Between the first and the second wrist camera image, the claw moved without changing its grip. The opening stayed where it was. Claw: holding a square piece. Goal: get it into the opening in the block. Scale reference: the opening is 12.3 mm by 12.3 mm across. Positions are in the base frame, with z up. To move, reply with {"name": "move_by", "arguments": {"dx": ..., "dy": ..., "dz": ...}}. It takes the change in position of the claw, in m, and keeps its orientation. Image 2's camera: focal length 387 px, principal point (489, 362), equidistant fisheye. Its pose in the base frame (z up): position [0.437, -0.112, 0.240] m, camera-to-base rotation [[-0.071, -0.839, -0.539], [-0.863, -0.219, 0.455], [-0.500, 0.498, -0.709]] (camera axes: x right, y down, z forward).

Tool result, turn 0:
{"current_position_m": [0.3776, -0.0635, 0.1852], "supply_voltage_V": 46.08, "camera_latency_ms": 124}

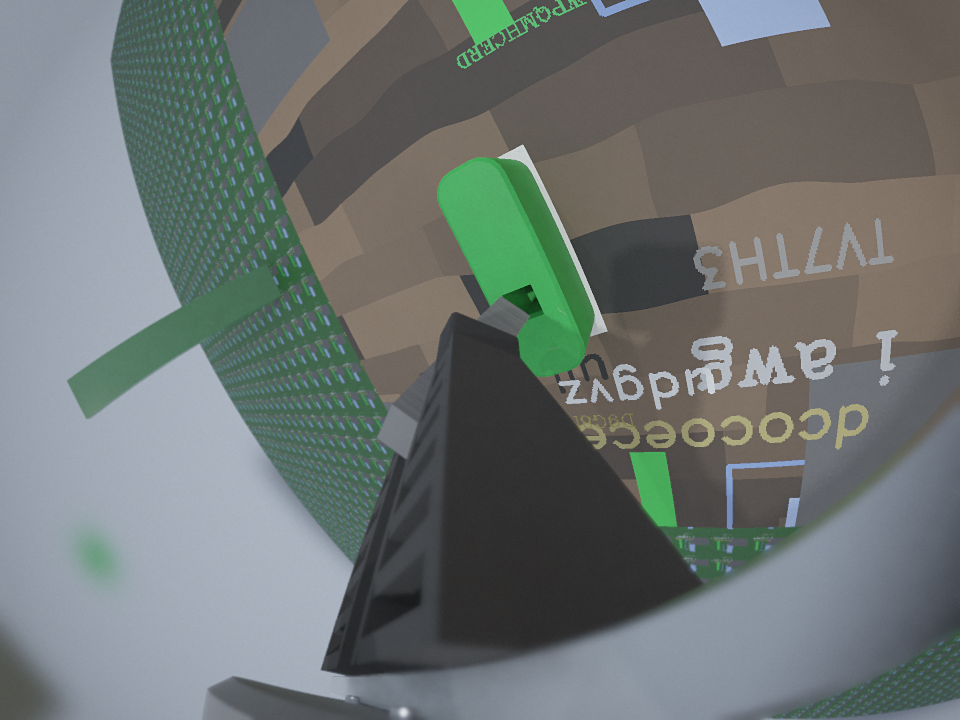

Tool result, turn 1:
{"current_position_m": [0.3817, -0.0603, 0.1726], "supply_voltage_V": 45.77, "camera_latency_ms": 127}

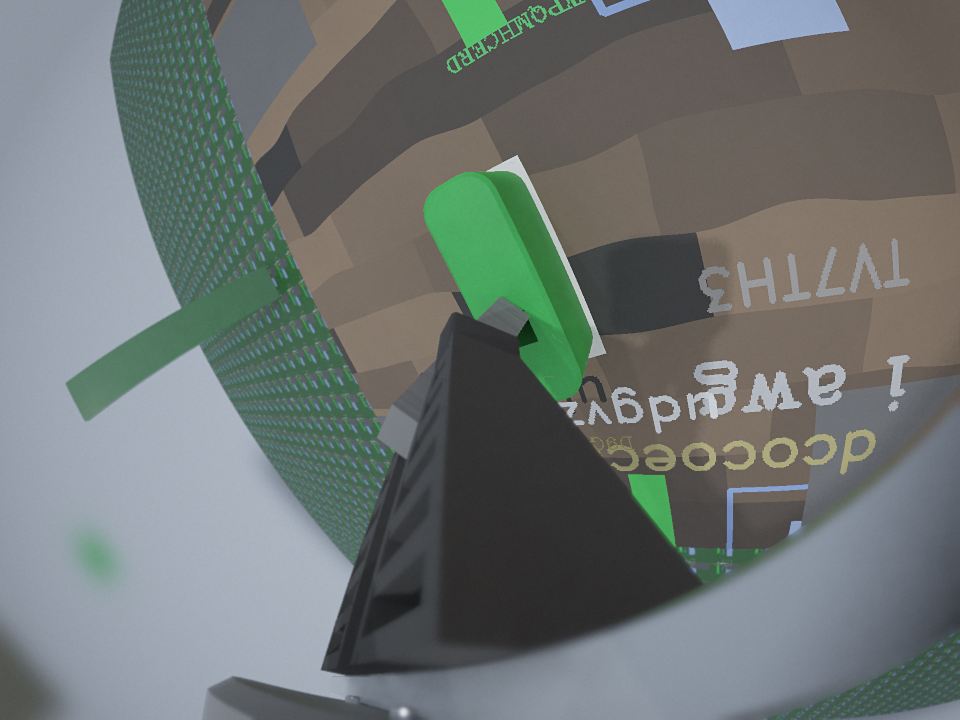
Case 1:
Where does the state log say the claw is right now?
[0.3817, -0.0603, 0.1726]
